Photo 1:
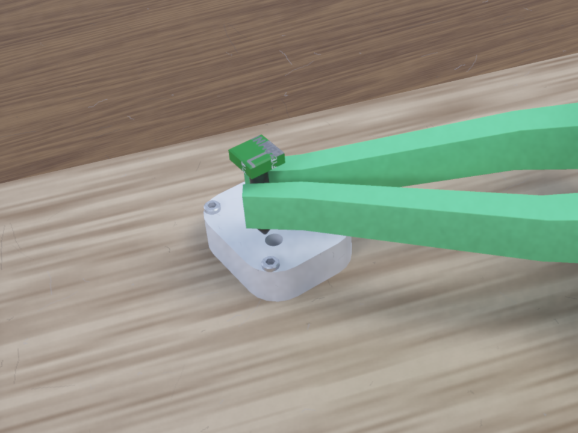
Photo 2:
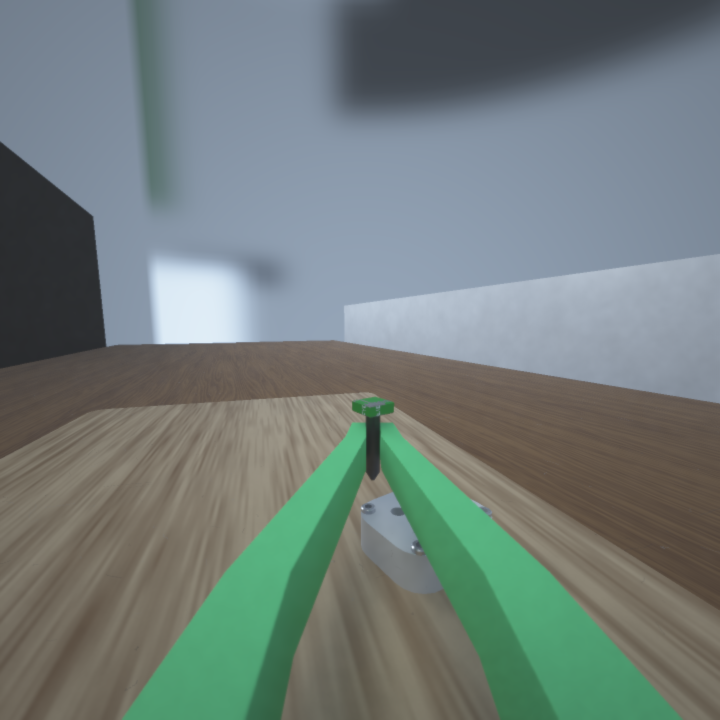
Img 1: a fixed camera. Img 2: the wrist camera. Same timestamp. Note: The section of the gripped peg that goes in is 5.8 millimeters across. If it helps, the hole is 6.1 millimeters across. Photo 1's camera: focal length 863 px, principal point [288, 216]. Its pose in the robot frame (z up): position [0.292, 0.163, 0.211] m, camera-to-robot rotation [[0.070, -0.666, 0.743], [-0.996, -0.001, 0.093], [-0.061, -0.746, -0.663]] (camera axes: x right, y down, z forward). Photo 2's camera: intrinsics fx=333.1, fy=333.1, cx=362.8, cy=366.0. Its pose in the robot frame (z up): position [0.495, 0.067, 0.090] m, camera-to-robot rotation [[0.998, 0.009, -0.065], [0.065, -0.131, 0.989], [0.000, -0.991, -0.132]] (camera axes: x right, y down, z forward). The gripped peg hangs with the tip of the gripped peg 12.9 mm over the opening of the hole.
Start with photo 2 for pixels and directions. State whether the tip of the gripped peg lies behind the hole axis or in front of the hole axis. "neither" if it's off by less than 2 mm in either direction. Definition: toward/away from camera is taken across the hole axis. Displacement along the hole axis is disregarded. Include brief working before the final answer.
Photo 2: bottom at [372, 479], hole at [398, 511]
Photo 1: bottom at [265, 232], hole at [273, 239]
Let g be the gap along the axis, d the offset away from photo 2's camera, and s the offset to the right in photo 2
s ≈ -10.5 mm
In photo 2 it looks 11.3 mm out along the axis: 0.86 g + 0.51 d + 0.02 s = 11.3
In photo 1 it looks -2.6 mm across the axis (right is positive): -0.99 d + 0.16 s = -2.6
Solving: g = 12.8 mm, d = 0.9 mm
=> neither

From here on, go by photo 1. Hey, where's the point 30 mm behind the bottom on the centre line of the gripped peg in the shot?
[256, 157]

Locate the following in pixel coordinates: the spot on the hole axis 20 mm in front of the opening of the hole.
[269, 194]

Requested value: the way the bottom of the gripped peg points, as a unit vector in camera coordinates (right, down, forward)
[0.06, 0.75, 0.66]

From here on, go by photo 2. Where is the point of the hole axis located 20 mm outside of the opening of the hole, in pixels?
[398, 464]

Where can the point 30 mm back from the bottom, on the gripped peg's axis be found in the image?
[373, 407]

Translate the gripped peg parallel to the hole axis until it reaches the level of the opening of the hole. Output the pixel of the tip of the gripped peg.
[372, 509]

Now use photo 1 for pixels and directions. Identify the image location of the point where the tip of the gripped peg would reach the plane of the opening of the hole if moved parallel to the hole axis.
[268, 261]
